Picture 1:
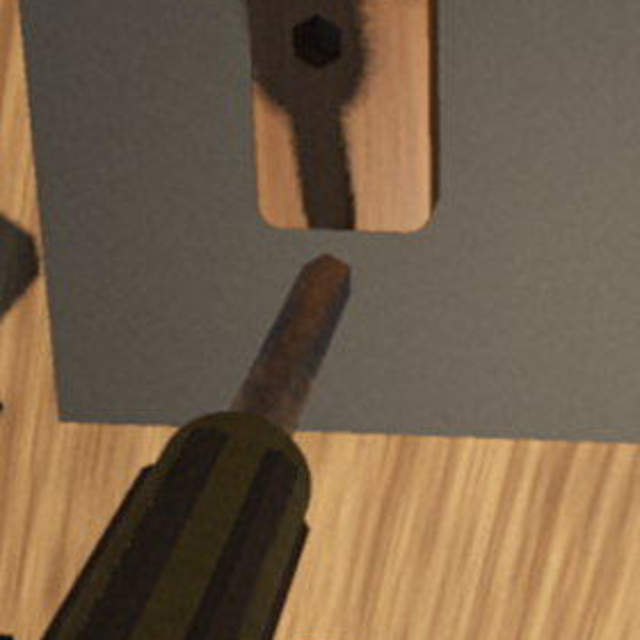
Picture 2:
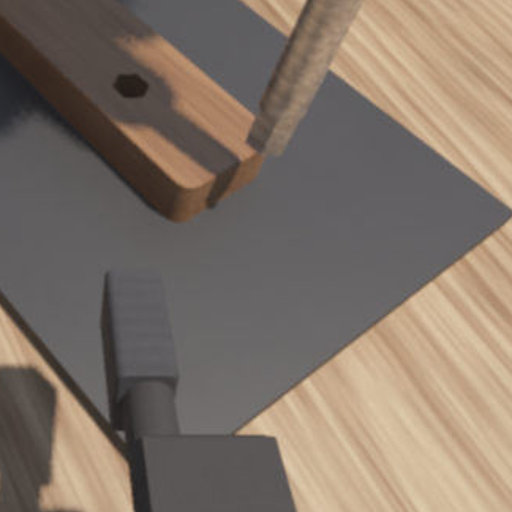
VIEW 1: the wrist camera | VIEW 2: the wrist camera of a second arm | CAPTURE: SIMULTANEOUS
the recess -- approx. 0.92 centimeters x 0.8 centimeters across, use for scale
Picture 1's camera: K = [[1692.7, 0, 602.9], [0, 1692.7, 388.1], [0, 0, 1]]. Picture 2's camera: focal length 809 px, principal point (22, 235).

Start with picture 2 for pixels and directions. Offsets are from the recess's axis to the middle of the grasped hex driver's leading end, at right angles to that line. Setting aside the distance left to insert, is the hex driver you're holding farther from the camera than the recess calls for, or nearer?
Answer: Nearer
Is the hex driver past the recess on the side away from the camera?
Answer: No
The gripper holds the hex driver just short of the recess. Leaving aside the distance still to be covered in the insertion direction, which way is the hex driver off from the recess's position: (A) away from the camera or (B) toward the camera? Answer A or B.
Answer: B
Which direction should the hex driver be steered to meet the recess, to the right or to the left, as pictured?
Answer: It should be steered to the left.
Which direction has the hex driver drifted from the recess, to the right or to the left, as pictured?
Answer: It has drifted to the right.
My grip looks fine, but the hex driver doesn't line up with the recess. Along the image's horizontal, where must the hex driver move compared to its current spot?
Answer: To the left of it.
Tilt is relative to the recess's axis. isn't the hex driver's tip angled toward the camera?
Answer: yes
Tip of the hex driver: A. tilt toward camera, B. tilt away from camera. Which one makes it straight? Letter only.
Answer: B
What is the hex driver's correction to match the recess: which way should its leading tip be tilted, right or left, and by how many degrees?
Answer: Right, 1.8 degrees
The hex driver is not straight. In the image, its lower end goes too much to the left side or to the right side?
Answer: left
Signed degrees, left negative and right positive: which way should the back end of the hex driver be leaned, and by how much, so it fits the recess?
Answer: -1.8°
